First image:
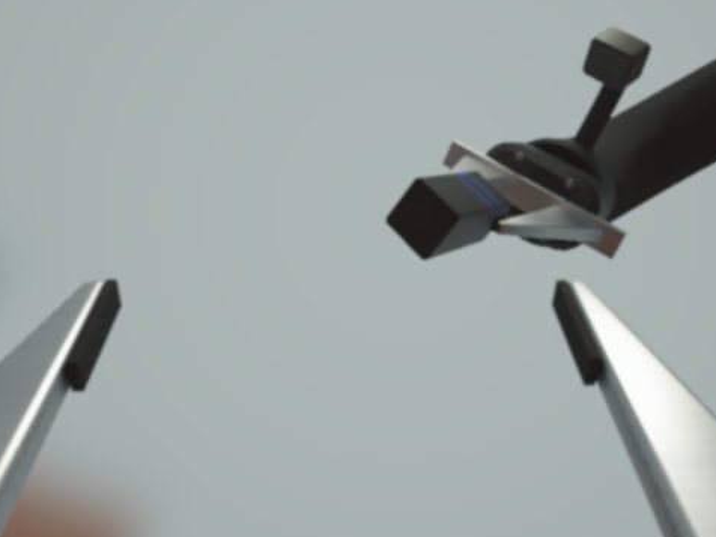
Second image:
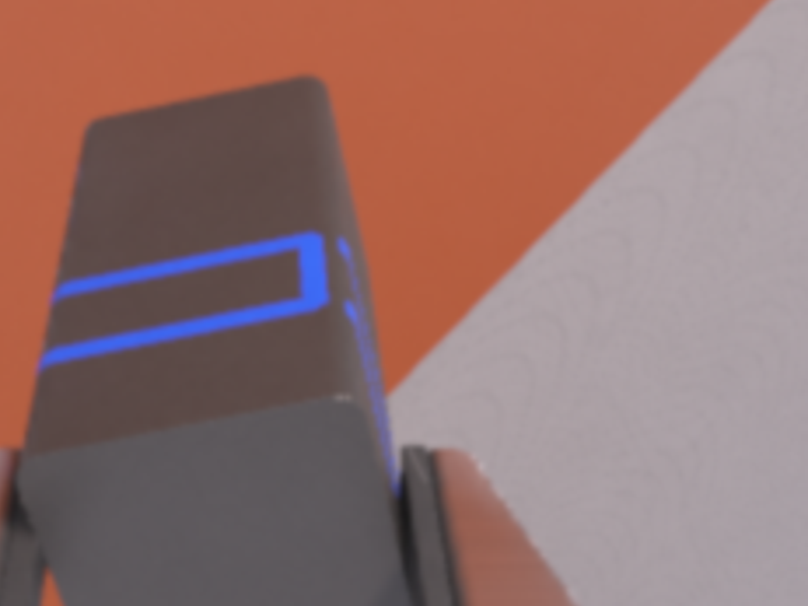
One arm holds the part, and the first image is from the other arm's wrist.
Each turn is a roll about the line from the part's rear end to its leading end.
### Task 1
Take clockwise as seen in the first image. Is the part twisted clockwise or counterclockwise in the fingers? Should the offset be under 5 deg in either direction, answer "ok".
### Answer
clockwise

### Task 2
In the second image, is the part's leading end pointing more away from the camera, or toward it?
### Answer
away
